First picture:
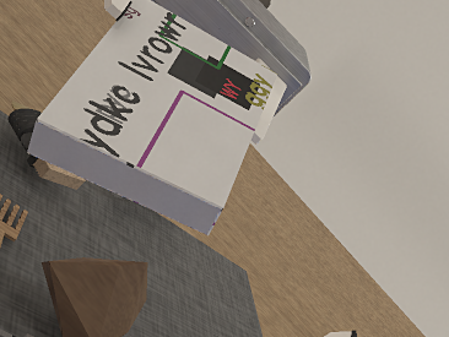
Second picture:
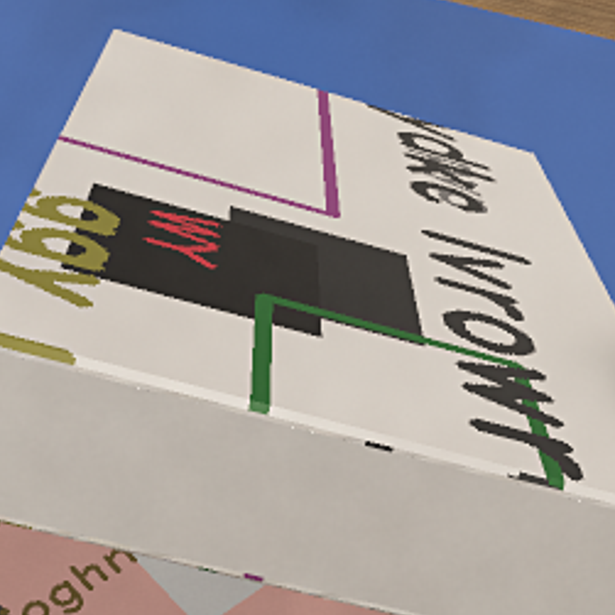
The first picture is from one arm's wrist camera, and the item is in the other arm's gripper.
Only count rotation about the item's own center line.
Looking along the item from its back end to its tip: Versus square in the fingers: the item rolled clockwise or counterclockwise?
clockwise
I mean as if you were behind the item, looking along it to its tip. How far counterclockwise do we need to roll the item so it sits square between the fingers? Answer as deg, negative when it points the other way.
18
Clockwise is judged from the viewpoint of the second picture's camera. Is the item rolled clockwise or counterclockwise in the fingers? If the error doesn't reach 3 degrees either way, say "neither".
clockwise
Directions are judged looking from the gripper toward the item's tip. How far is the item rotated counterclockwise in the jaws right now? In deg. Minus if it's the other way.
-18
